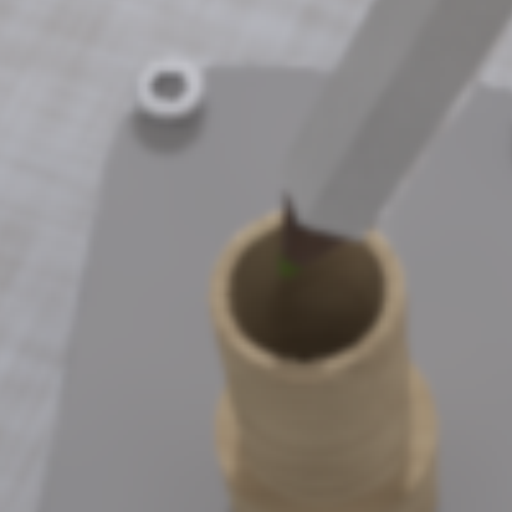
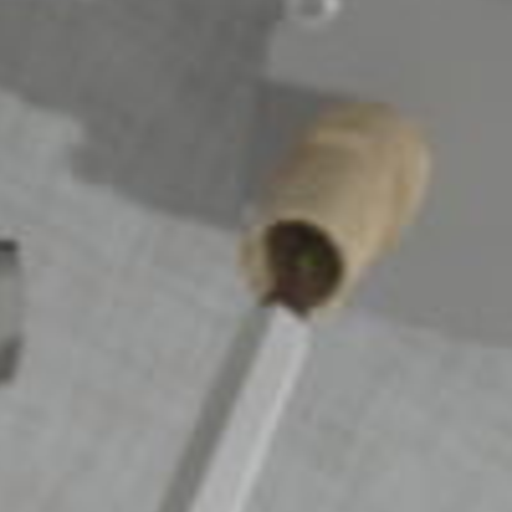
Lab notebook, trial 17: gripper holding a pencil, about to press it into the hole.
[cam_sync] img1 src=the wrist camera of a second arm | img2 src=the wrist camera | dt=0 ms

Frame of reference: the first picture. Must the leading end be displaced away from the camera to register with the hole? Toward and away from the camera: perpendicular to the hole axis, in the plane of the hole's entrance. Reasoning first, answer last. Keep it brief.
The first picture: leading end at [284, 270], hole at [306, 290]
The second picture: leading end at [307, 255], hole at [295, 265]
Let g be the gap along the axis, d the offset away from the first picture's camera, and s the offset to the right in the first picture
s ≈ -1.3 mm
In the first picture it looks 1.6 mm out along the axis: 0.48 g + 0.88 d + 0.01 s = 1.6
In the second picture it looks -1.7 mm out along the axis: 0.44 g - 0.54 d + 0.72 s = -1.7
Solving: g = 0.3 mm, d = 1.7 mm
=> no

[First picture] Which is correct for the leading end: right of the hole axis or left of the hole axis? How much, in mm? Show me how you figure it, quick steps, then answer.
Leading end at [284, 270], hole at [306, 290]
Gap along the axis ≈ 0.3 mm
Pushed straight in, it lands at [285, 272]
Its miss has a component of 18.7 px left
Scale that way ≈ 14.27 px/mm
Offset = 18.7 / 14.27 = 1.3 mm
=> left, 1.3 mm

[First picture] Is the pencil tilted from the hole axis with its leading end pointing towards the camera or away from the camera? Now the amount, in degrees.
away, 4°

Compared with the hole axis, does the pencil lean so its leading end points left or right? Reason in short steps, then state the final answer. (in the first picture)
Leading end at [284, 270]
30 mm back along its center line: [426, 44]
If it were straight, that would be at [244, 17]
The difference has a component of 176.3 px right
At about 17.42 px/mm, that's 176.3 / 17.42 = 10.1 mm
Its tail end leans asin(10.1 / 30) = 20° that way, so its leading end points left
=> left
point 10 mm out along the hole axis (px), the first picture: [296, 218]
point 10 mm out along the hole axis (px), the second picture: [272, 298]
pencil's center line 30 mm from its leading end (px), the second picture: [228, 443]
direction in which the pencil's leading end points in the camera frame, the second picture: [0.33, -0.75, 0.58]
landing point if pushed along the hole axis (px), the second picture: [308, 254]
